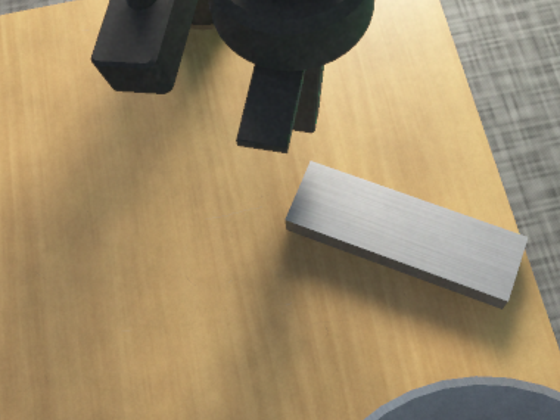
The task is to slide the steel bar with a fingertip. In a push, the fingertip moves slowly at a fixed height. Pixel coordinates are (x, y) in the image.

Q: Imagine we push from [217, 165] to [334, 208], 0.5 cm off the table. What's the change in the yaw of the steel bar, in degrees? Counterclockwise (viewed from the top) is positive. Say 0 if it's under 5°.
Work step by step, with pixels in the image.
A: In the image, it goes mostly right.
The center of mass is at [404, 233].
The push's line passes through the center of mass.
Pushing right, through the center of mass, slides it with almost no turn.
Answer: 0
